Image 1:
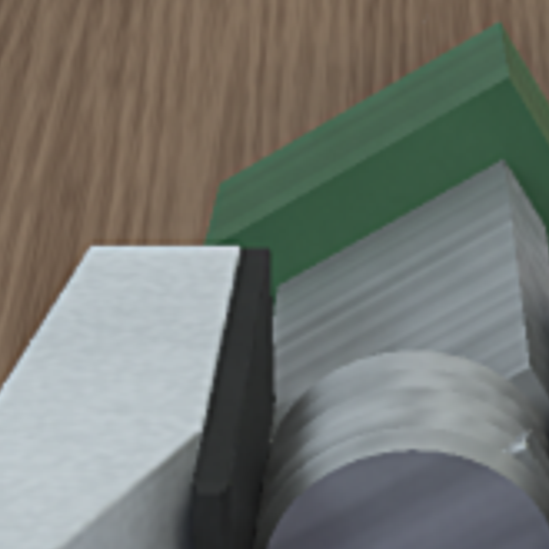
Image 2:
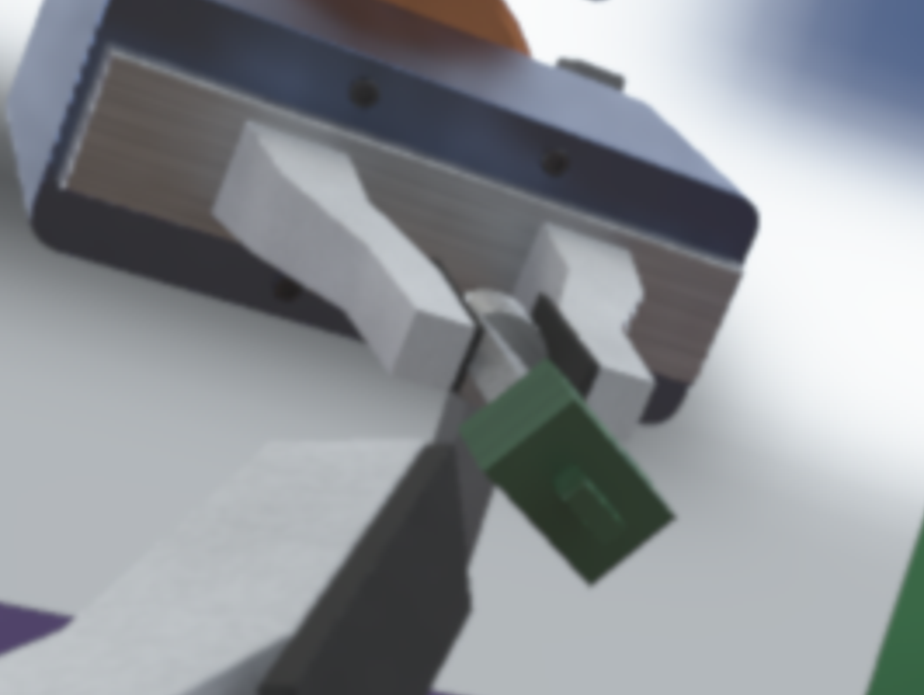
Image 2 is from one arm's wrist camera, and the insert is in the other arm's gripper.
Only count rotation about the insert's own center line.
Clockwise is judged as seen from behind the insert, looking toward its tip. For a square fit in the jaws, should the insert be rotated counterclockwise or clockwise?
clockwise

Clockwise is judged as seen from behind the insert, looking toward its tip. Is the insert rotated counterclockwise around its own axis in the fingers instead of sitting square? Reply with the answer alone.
yes

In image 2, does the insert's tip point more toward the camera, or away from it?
toward
